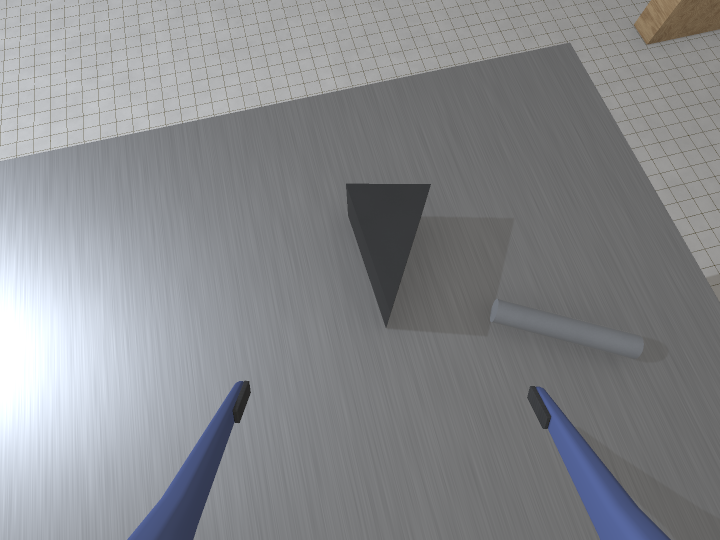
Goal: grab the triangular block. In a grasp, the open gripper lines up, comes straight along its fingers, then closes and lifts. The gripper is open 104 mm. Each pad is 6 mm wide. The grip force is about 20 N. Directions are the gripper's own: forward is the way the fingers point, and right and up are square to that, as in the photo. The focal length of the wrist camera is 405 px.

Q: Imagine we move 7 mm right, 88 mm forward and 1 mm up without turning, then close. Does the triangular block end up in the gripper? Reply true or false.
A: false

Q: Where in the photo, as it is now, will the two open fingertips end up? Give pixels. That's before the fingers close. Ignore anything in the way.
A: (302, 279) and (485, 282)
